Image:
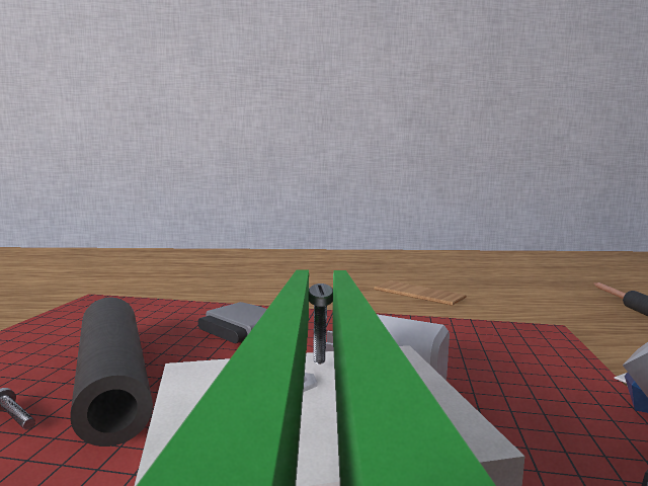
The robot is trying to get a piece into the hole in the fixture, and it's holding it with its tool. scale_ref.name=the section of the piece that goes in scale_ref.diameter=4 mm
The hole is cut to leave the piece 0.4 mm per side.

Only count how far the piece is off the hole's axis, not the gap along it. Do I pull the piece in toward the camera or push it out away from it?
Pull it in toward the camera, 9.1 mm.
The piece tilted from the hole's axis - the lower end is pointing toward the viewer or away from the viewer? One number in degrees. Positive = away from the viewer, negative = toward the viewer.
20
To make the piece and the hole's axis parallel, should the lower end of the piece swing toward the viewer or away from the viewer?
toward
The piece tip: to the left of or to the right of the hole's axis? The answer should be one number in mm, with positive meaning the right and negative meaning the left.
6.0
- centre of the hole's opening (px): (299, 379)
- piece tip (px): (319, 360)
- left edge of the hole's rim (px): (291, 379)
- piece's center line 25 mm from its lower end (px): (320, 296)
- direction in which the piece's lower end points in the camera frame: [-0.02, 0.87, 0.49]
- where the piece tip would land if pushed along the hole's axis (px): (319, 366)
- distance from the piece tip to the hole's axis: 10.9 mm
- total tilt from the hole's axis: 20 degrees
